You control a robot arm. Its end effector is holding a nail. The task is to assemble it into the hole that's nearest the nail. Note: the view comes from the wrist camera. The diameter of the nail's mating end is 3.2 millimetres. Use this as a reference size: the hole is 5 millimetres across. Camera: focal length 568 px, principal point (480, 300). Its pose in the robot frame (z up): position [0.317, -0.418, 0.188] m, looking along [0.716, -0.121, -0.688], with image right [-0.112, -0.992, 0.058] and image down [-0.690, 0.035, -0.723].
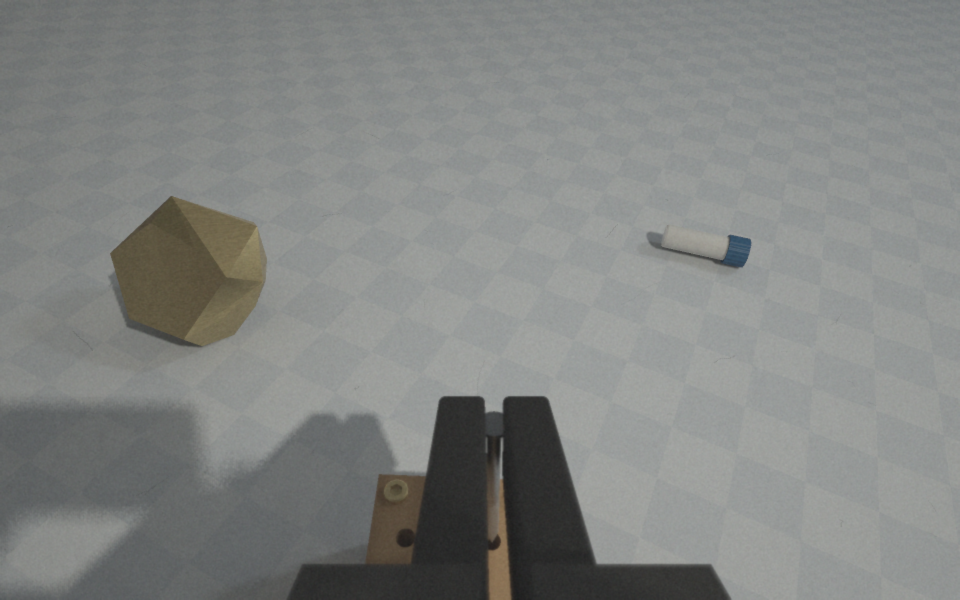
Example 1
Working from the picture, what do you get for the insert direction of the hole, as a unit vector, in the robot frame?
[0.00, 0.00, -1.00]

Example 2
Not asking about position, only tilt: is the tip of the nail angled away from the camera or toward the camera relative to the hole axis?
Toward

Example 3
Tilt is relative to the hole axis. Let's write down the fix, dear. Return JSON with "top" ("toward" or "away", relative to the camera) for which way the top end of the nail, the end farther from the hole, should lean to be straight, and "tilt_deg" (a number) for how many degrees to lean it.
{"top": "toward", "tilt_deg": 9}

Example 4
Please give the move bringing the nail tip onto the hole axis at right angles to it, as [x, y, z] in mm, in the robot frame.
[1.0, -0.1, 0.0]

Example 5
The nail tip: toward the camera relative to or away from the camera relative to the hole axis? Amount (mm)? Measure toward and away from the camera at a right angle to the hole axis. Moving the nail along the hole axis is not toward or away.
Toward, 1.0 mm
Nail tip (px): (491, 541)
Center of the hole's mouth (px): (491, 540)
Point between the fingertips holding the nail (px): (493, 434)
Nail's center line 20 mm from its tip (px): (492, 491)
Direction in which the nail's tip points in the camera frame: [0.00, 0.83, 0.56]
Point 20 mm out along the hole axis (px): (497, 503)
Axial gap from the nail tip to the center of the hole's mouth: 2.0 mm
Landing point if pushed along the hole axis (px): (491, 544)
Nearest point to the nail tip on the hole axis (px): (491, 537)
